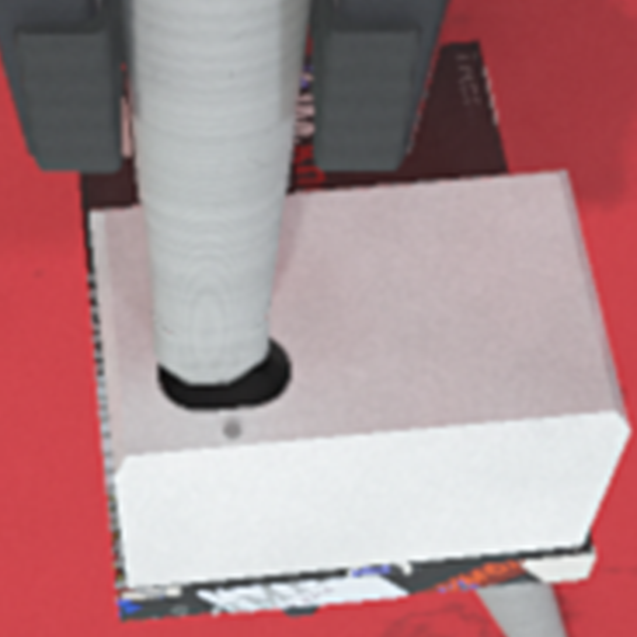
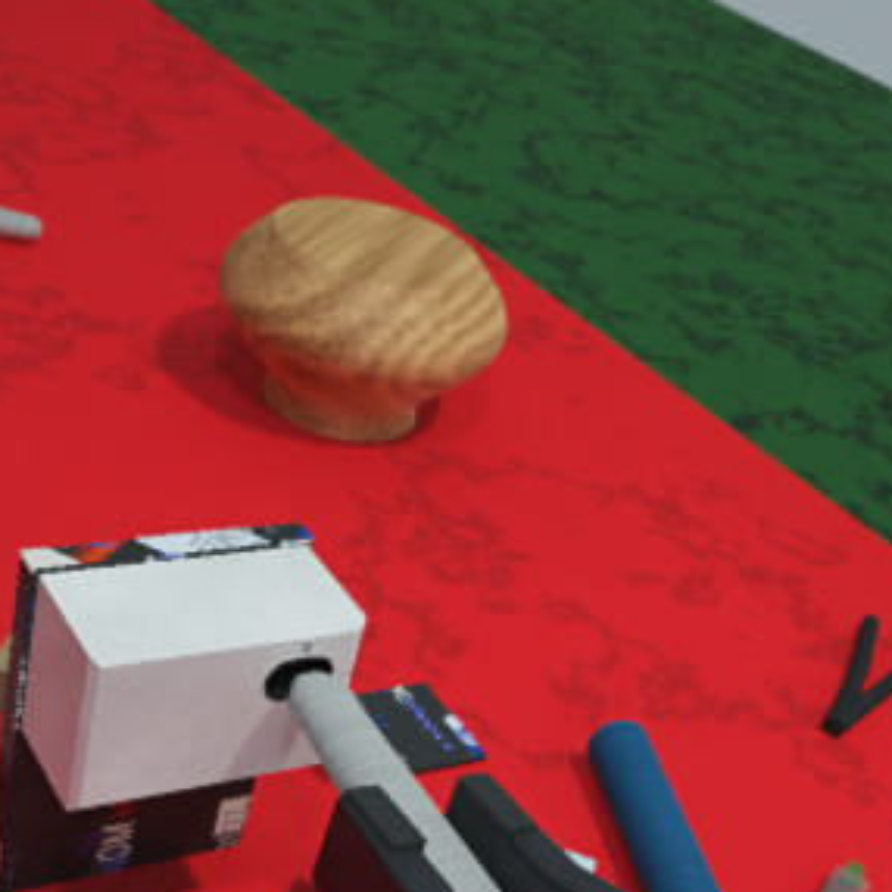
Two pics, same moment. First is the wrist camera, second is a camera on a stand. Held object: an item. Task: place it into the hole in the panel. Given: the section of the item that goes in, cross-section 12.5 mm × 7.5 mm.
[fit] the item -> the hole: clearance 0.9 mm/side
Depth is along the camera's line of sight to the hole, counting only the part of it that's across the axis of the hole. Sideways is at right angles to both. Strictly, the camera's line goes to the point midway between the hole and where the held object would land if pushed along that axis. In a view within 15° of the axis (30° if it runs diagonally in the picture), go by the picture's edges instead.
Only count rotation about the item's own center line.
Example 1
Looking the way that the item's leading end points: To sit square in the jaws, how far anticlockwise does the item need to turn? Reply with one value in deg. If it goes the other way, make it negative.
-7

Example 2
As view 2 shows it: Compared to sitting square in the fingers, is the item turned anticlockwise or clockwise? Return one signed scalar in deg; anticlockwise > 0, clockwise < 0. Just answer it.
7

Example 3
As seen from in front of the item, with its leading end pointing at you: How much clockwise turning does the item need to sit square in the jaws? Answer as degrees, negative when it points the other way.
-7

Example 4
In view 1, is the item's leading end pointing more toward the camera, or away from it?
Away

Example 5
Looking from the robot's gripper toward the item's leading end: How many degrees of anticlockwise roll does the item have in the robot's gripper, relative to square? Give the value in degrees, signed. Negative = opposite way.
7
